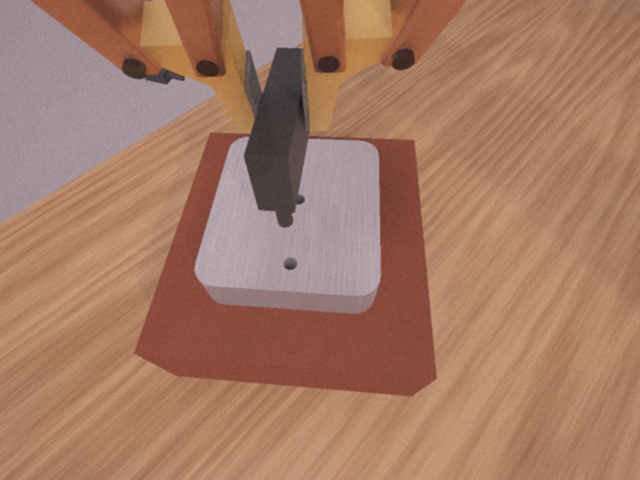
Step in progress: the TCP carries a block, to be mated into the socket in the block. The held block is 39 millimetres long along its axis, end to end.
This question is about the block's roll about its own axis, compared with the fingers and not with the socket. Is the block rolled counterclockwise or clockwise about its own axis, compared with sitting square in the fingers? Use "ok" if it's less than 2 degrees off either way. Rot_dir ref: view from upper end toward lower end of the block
Clockwise
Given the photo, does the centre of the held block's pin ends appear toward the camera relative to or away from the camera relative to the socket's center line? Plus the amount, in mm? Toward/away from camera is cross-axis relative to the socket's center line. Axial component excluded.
Away, 2 mm
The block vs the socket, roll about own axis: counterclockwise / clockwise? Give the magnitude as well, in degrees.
Clockwise, 2.0 degrees
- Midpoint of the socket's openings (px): (294, 229)
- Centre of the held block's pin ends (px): (292, 185)
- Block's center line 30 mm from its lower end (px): (284, 120)
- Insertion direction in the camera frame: [0.03, 0.53, 0.84]
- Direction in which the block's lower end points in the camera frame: [0.03, 0.53, 0.84]
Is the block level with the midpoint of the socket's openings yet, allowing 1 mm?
No
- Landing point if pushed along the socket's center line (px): (297, 225)
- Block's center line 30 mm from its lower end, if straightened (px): (284, 120)
